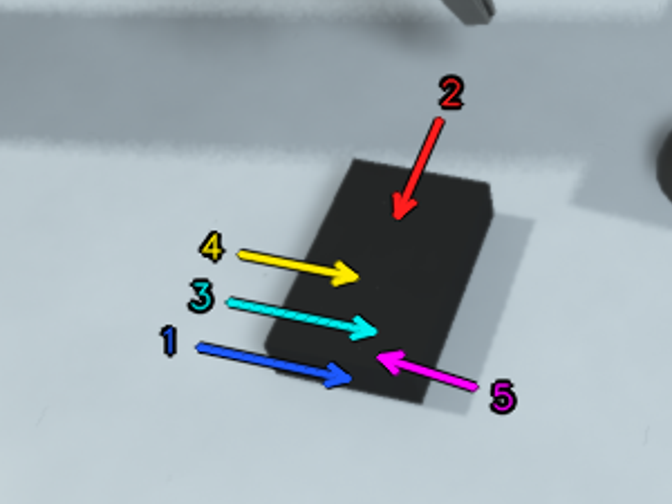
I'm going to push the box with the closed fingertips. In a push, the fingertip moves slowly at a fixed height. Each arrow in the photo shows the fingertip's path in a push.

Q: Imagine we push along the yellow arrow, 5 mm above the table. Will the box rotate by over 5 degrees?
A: No
